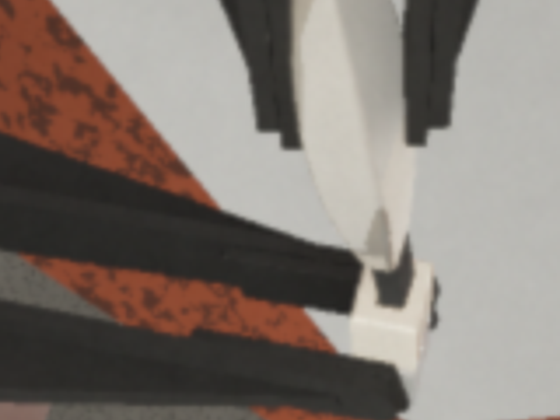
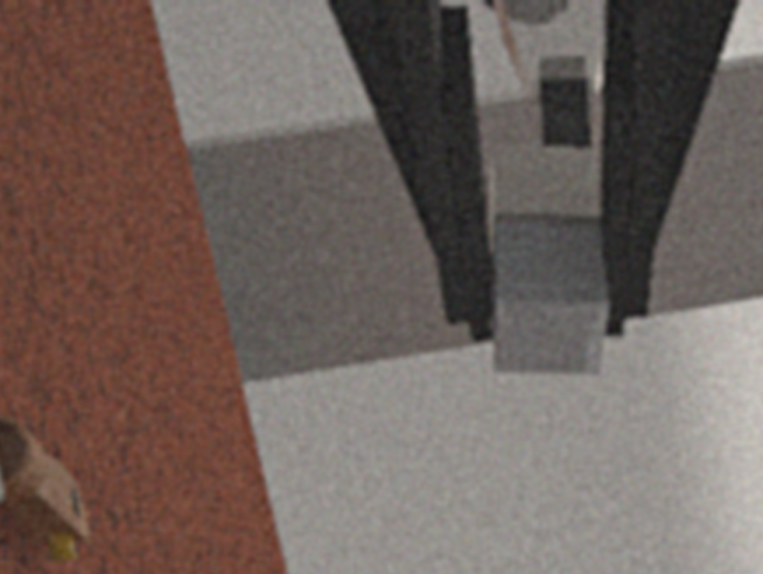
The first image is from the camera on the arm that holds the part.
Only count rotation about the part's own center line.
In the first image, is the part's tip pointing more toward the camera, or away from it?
away

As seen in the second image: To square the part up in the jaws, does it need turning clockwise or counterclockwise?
clockwise

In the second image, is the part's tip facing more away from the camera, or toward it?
toward

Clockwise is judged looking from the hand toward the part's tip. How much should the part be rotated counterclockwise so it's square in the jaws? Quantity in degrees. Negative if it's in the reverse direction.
17

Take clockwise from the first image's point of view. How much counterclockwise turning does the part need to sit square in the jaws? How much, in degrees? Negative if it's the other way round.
17

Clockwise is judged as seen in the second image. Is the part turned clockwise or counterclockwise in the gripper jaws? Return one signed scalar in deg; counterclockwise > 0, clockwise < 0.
17
